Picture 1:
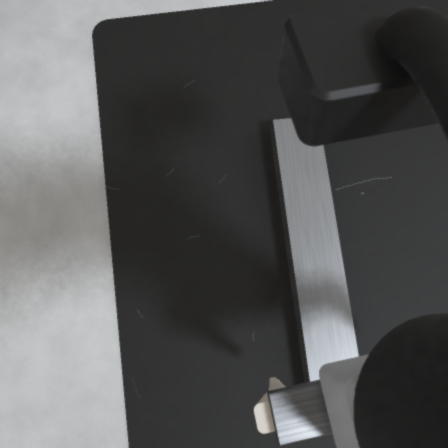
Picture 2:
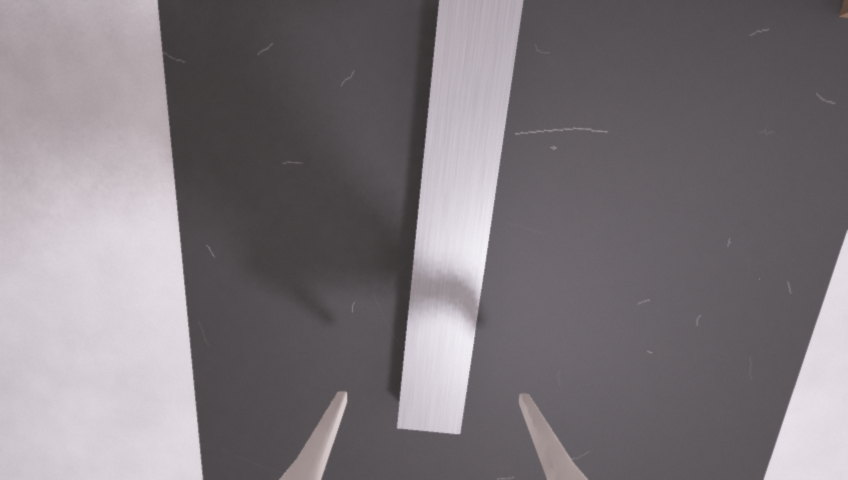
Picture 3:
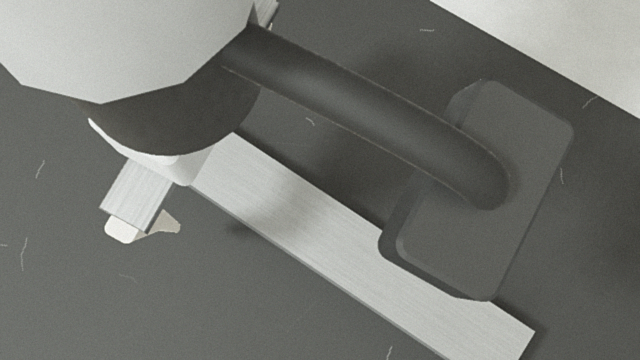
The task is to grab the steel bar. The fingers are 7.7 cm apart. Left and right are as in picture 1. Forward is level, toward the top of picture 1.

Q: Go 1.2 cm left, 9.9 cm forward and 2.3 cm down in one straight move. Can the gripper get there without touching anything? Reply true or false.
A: true
